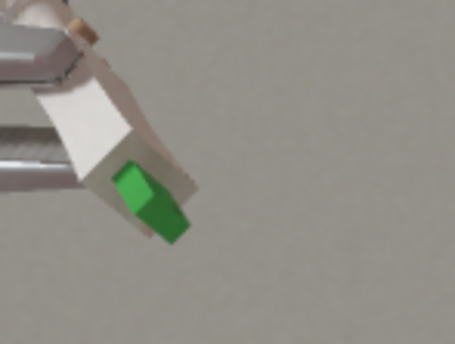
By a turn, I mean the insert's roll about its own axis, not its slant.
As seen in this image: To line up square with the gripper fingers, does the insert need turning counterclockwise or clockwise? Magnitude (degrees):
16° clockwise
